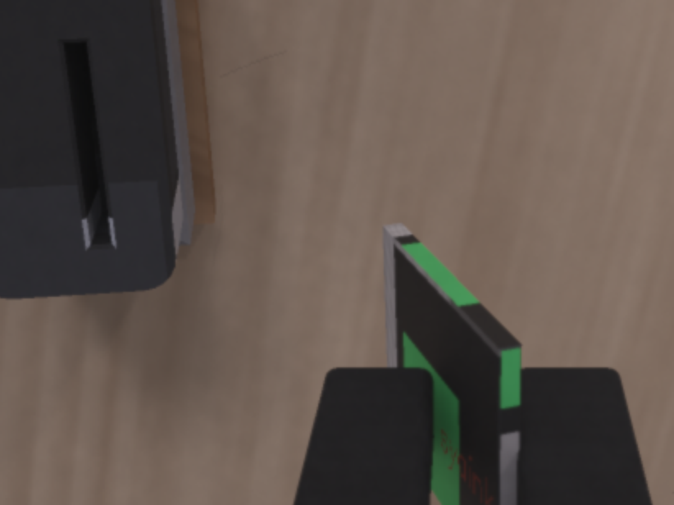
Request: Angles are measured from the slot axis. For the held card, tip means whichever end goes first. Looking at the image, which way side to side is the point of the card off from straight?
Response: Left
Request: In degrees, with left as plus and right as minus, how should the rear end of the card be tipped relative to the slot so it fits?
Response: +11.7°
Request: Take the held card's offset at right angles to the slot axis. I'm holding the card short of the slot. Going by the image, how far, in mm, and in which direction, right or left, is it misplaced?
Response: 35 mm, right
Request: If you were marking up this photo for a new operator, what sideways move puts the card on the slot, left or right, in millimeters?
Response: Left, 35 mm
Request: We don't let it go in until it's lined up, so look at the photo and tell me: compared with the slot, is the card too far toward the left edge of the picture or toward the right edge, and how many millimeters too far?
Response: Toward the right edge, 35 mm
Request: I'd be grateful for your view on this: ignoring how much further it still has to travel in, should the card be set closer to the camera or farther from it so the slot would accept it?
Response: closer
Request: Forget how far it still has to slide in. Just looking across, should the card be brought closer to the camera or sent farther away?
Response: closer
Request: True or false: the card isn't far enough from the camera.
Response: False
